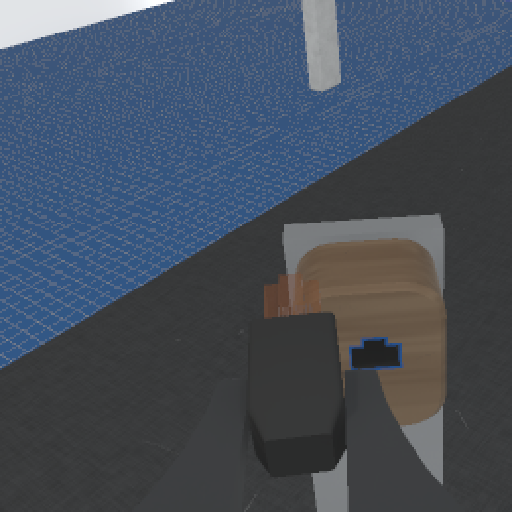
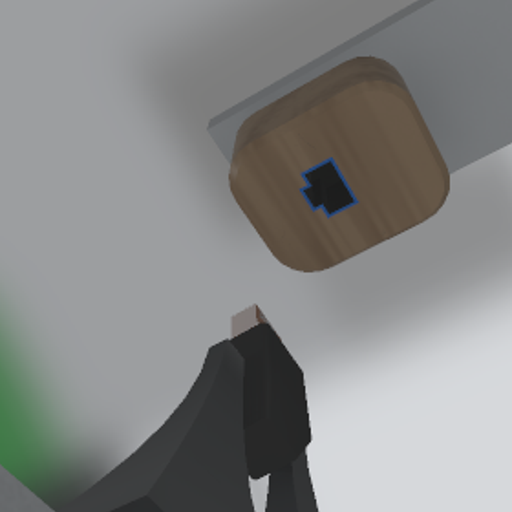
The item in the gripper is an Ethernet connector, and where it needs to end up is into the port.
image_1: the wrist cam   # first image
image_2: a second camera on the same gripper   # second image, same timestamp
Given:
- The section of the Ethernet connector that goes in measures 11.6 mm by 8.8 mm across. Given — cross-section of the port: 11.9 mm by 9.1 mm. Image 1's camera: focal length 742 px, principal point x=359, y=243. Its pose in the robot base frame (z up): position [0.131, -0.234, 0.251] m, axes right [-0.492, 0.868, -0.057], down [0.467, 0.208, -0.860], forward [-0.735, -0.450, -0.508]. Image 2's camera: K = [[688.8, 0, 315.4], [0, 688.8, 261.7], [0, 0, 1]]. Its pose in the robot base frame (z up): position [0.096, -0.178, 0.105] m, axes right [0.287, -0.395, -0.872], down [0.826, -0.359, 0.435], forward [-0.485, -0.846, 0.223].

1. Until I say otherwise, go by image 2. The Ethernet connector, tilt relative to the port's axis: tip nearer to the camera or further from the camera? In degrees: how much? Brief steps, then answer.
If it were straight, the Ethernet connector would be seen about 36° from end-on
It's seen about 31° from end-on
Its rear end leans 36 - 31 = 5° nearer to the camera, so its tip points further from the camera
Answer: Further, 5 degrees

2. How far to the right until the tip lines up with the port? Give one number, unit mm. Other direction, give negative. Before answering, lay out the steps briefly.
Tip at x=256, y=327, port at x=329, y=188
Gap along the axis ≈ 13.2 mm
Pushed straight in, it lands at x=258, y=296
Its miss has a component of 72.6 px to the left
Scale that way ≈ 4.1 px/mm
Offset = 72.6 / 4.1 = 17.7 mm
Answer: 17.7

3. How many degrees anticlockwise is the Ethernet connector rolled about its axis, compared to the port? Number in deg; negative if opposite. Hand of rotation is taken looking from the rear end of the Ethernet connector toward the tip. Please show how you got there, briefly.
Across its tip, its midline runs from x=241, y=335 to x=272, y=318
Matched to the port, that would run from x=241, y=335 to x=272, y=318
So it's rolled about 0°
Answer: 0

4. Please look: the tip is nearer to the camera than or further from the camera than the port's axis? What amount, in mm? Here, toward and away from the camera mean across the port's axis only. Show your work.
Image 2: tip at x=256, y=327, port at x=329, y=188
Image 1: tip at x=292, y=293, port at x=375, y=357
Let g be the gap along the axis, d the offset away from image 2's camera, and s the offset to the right in image 2
s ≈ -17.7 mm
In image 2 it looks 30.5 mm out along the axis: 0.42 g + 0.9 d + 0.12 s = 30.5
In image 1 it looks -15.3 mm out along the axis: 0.63 g - 0.4 d + 0.66 s = -15.3
Solving: g = 13.3 mm, d = 30.0 mm
Answer: Further, 30.0 mm
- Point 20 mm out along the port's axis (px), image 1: x=380, y=412
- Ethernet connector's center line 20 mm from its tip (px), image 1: x=295, y=358
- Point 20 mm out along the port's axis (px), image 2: x=335, y=228
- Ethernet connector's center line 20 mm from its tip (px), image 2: x=258, y=375
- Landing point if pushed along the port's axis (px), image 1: x=294, y=261

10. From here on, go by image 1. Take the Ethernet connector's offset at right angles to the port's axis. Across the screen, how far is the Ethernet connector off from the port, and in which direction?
19.0 mm to the left

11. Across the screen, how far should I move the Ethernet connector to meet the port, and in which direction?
19.0 mm to the right
